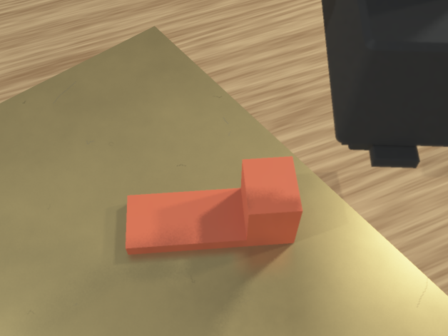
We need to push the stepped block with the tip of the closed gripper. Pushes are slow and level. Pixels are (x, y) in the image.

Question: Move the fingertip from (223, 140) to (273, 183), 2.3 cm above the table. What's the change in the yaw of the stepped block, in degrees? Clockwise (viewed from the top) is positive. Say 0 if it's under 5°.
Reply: 38
